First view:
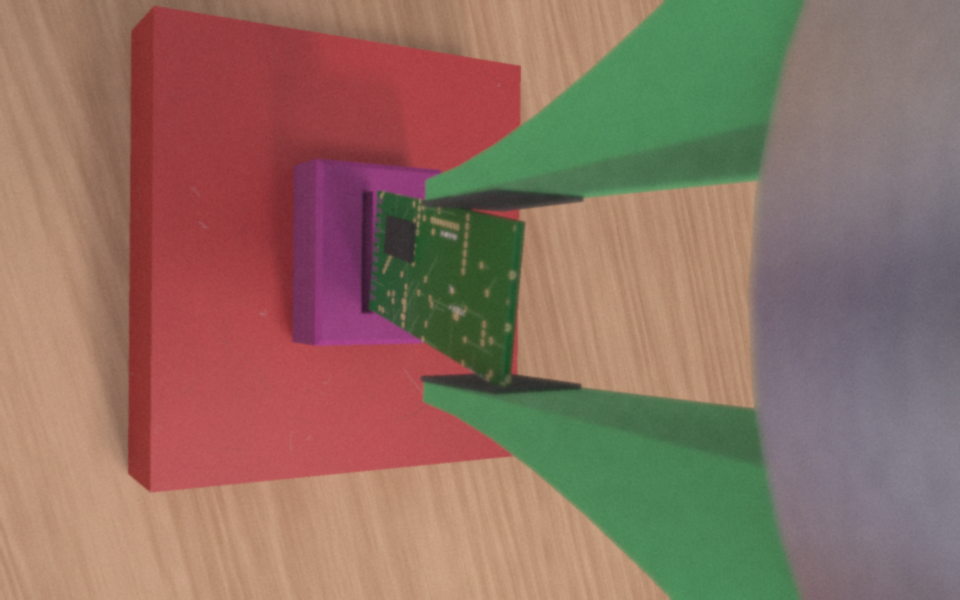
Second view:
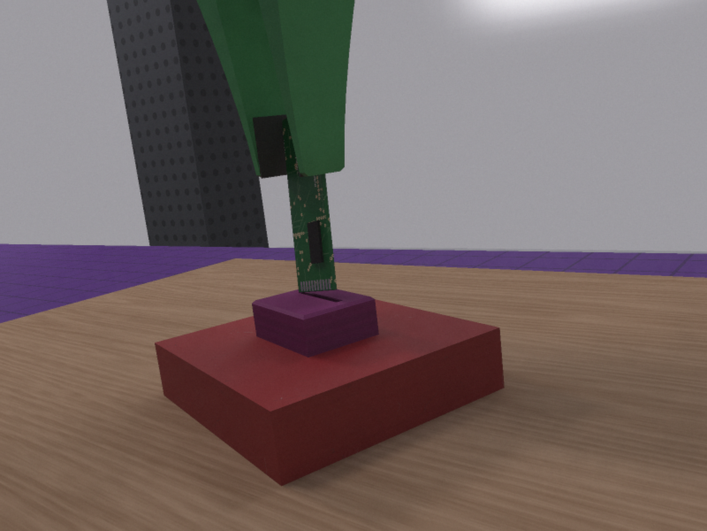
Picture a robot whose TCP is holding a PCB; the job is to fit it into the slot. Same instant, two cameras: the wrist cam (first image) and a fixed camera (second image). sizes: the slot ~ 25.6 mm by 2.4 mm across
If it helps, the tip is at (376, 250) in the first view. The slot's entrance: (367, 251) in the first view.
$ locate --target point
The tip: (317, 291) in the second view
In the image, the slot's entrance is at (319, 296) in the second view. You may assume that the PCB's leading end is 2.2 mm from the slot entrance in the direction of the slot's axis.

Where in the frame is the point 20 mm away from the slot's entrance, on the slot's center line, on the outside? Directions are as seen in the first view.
(411, 248)
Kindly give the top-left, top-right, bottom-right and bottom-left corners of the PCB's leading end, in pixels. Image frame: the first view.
(377, 190), (384, 190), (376, 308), (368, 308)
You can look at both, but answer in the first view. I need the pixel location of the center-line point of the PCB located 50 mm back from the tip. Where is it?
(471, 289)
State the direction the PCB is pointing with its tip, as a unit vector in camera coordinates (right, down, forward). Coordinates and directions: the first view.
[-0.40, -0.17, 0.90]
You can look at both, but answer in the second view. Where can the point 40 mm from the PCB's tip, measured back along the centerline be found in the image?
(306, 181)
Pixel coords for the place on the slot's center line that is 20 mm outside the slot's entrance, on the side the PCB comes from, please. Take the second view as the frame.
(312, 242)
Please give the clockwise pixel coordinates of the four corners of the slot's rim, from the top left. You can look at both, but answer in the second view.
(299, 292), (304, 291), (342, 300), (336, 302)
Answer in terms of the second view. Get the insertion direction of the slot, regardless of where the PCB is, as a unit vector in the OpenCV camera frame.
[0.11, 0.98, 0.18]
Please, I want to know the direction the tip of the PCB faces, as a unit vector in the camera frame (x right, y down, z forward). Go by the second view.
[0.10, 0.99, -0.02]
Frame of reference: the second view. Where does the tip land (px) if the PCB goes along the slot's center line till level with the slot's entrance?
(317, 297)
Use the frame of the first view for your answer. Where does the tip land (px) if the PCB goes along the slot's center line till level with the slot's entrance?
(372, 250)
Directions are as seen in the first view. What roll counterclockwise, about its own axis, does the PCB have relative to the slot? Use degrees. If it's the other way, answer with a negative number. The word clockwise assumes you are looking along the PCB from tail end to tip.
0
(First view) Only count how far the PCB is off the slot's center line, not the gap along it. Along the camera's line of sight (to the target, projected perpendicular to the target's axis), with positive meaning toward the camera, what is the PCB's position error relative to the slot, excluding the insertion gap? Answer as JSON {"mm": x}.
{"mm": -1.0}
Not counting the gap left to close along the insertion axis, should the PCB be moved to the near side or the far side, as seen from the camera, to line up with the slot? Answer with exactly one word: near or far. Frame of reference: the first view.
near
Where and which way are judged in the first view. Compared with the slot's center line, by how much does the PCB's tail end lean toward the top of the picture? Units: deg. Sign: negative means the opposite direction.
-8
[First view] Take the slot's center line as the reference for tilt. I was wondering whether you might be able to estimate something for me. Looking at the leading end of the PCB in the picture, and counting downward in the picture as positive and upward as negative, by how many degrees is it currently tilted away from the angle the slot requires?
-8°
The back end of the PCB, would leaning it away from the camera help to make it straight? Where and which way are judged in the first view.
Yes
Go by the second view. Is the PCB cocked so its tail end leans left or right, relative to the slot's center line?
right
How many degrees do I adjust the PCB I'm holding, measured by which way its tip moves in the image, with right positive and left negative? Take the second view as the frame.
2°
